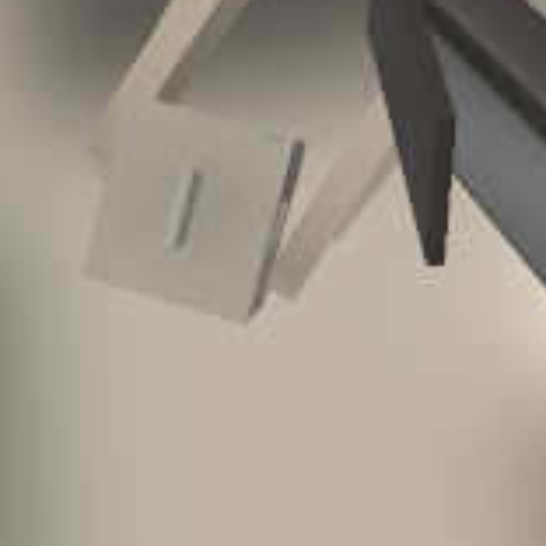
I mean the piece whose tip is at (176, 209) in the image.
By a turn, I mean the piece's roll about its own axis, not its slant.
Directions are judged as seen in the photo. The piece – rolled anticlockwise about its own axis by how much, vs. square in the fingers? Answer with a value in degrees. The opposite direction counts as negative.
16.8

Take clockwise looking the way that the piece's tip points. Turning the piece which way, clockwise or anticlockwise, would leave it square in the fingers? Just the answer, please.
anticlockwise

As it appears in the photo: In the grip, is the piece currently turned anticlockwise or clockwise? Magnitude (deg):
anticlockwise, 16.8°

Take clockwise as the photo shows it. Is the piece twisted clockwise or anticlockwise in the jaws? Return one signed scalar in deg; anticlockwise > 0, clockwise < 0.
16.8
